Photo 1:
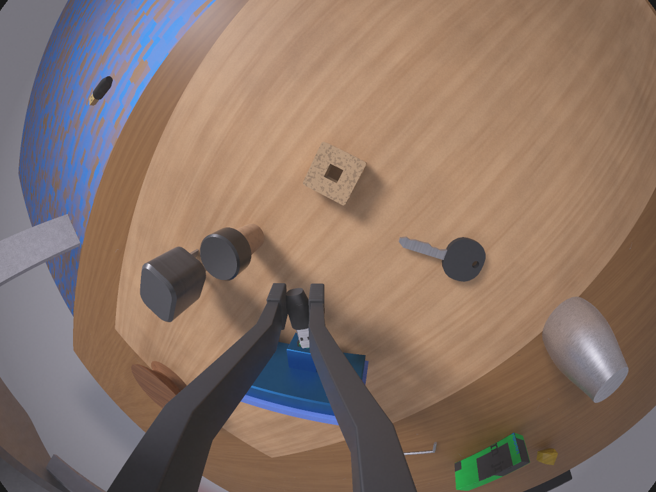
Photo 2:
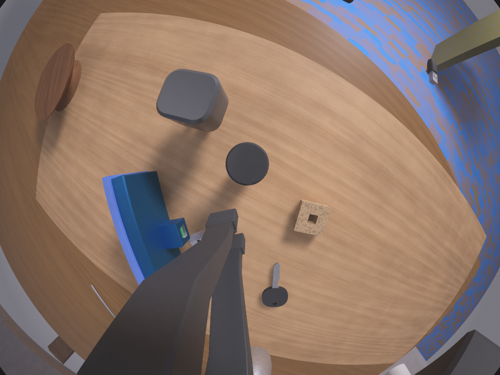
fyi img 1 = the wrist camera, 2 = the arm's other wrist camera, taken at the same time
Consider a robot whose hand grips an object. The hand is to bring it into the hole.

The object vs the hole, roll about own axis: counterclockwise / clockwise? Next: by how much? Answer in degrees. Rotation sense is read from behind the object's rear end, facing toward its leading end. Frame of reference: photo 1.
counterclockwise, 12 deg
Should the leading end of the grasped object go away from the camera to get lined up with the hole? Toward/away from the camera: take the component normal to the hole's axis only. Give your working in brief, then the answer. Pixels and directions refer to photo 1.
Photo 1: leading end at (308, 343), hole at (304, 342)
Photo 2: leading end at (193, 242), hole at (183, 231)
Let g be the gap along the axis, d the offset away from photo 1's camera, and s the offset to the right in photo 1
s ≈ 1.9 mm
In photo 1 it looks -0.6 mm out along the axis: 0.75 g + 0.67 d - 0.01 s = -0.6
In photo 2 it looks 8.0 mm across the axis (down is positive): -0.58 d + 0.82 s = 8.0
Solving: g = 9.1 mm, d = -11.1 mm
So: yes
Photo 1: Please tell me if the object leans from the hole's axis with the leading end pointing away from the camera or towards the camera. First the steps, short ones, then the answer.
If it were straight, the object would be seen about 48° from end-on
It's seen about 56° from end-on
Its rear end leans 56 - 48 = 8° away from the camera, so its leading end points towards the camera
So: towards
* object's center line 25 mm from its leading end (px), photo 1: (296, 300)
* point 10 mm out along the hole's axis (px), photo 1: (303, 329)
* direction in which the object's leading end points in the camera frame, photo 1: [0.19, 0.96, 0.23]
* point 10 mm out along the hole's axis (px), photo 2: (196, 229)
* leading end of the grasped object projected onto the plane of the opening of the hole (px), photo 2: (180, 244)
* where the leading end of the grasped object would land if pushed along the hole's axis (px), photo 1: (309, 356)
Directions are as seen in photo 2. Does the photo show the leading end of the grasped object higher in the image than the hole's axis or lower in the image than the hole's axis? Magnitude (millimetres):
lower, 8.3 mm
